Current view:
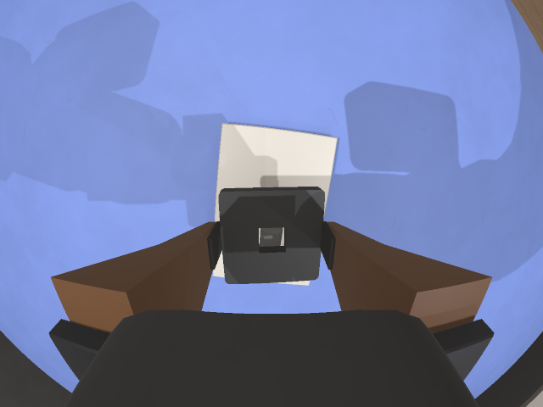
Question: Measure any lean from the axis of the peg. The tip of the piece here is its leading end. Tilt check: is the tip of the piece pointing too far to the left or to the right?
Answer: left

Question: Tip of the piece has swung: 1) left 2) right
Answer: 1

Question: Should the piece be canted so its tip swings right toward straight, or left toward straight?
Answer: Right

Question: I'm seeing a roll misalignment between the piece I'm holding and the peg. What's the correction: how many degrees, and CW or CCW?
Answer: 7° CW

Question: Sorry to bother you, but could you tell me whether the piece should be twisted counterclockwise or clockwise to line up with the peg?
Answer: Clockwise

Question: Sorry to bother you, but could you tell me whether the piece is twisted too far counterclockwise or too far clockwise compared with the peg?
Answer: Counterclockwise

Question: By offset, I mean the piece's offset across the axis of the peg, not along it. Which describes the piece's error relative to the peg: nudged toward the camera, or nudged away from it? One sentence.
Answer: It's nudged toward the camera.

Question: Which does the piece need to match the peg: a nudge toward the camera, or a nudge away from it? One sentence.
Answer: It needs a nudge away from the camera.

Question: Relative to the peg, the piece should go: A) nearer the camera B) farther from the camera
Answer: B
